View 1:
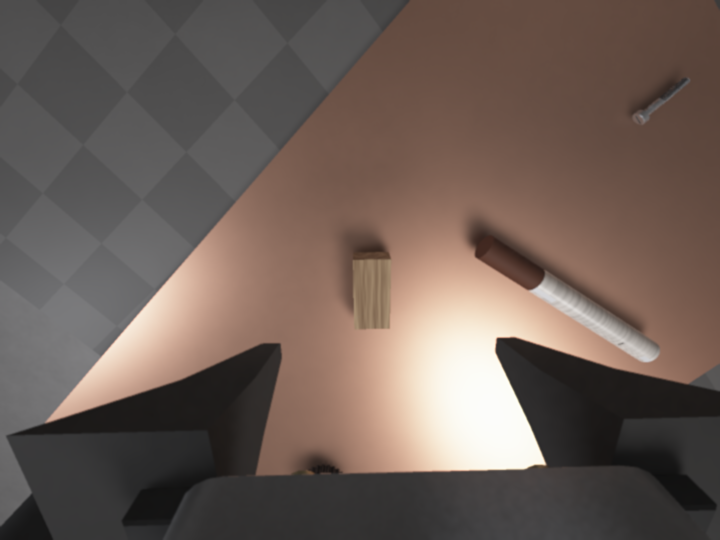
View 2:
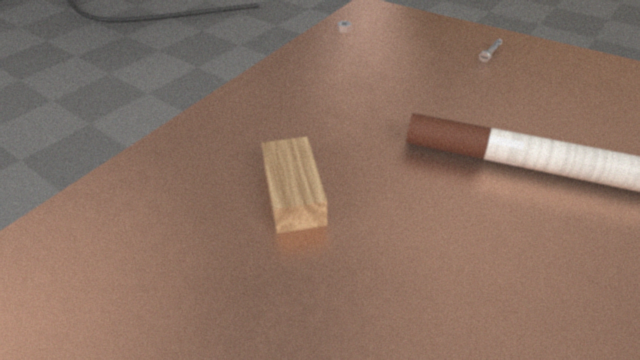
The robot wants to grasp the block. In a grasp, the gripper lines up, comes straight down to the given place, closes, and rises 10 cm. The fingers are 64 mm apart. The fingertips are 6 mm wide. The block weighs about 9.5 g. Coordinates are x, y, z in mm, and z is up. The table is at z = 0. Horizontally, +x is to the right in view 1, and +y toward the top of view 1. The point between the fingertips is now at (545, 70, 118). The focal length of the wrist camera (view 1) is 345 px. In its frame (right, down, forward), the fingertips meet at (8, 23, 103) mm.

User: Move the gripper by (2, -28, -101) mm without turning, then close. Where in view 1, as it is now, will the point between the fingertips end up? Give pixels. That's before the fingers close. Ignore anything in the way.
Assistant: (375, 296)

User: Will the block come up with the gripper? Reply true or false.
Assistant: false
